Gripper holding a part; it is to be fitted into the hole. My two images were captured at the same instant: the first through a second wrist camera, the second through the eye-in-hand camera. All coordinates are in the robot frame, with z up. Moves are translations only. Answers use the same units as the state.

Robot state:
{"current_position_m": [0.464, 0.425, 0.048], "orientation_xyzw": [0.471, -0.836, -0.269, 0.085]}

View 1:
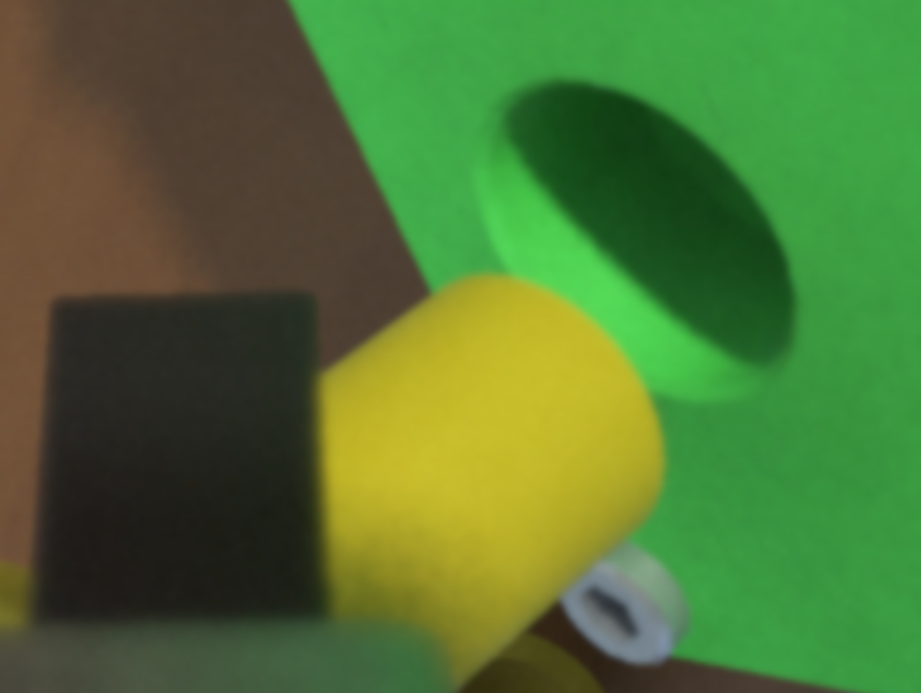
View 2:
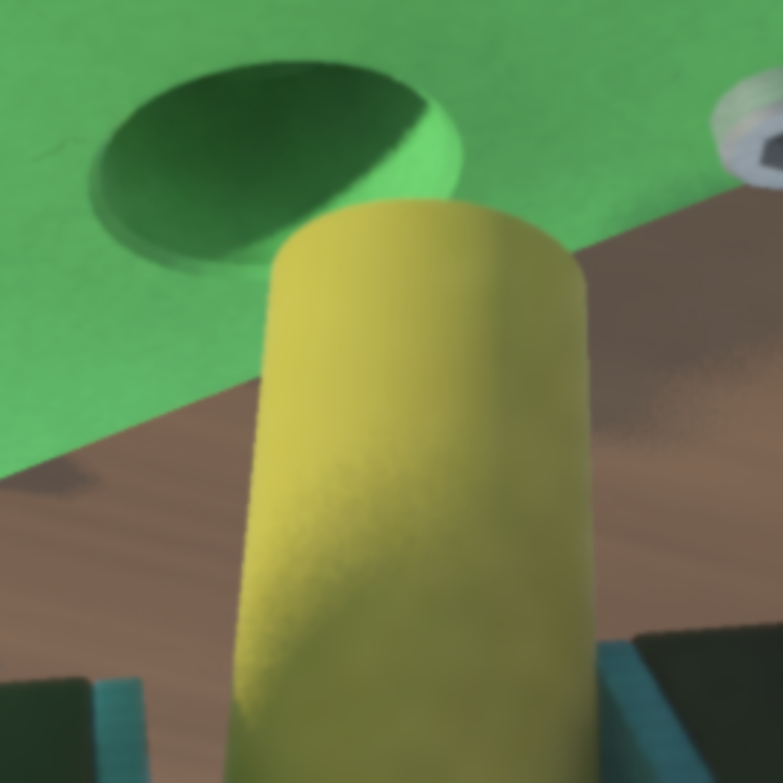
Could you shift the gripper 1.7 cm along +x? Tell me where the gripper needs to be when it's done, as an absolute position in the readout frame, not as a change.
[0.481, 0.425, 0.048]
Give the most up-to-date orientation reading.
[0.471, -0.836, -0.269, 0.085]
